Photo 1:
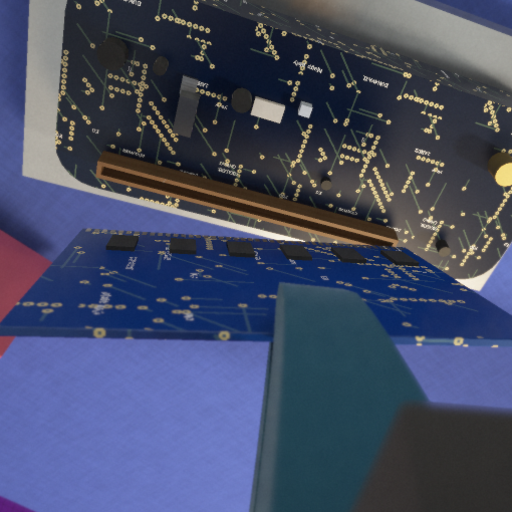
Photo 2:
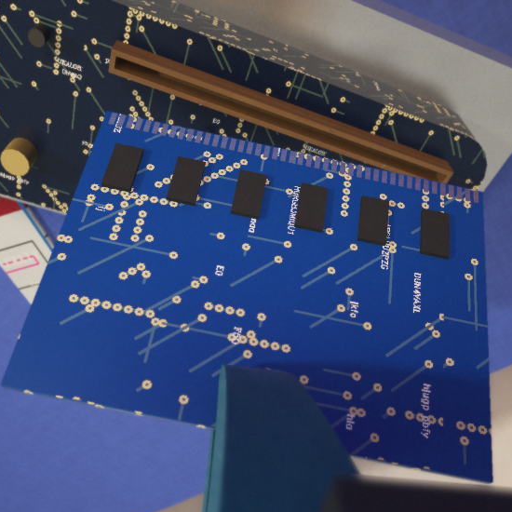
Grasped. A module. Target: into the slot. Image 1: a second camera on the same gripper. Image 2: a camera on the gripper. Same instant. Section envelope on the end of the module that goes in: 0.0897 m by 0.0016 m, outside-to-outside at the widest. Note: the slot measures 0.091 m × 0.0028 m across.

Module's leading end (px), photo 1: (253, 240)
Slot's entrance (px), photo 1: (255, 210)
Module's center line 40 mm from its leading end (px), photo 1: (274, 284)
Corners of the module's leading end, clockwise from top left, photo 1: (92, 228), (397, 246), (396, 252), (92, 234)
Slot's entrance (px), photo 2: (291, 125)
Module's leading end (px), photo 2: (296, 153)
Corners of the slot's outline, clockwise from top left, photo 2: (120, 57), (443, 174), (437, 183), (118, 70)
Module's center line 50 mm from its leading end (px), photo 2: (265, 342)
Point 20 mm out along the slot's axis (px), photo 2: (295, 160)
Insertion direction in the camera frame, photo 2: [0.03, -0.72, 0.70]
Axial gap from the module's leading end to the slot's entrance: 0.0167 m
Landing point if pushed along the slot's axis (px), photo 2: (292, 125)
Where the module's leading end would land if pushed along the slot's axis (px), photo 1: (254, 210)
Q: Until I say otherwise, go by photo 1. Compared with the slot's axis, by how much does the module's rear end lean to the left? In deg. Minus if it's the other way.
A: -7
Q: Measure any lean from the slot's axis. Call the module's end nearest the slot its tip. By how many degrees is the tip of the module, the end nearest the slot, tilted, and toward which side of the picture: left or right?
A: 7° to the left
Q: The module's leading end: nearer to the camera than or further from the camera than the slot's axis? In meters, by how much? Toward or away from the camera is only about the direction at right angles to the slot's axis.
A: 0.0000 m
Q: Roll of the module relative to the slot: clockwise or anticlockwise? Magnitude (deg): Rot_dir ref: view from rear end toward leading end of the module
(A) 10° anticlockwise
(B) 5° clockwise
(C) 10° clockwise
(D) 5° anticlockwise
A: A
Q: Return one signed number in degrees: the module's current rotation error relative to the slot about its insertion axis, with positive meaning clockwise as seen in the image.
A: -10
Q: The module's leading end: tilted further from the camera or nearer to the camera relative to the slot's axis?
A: Further
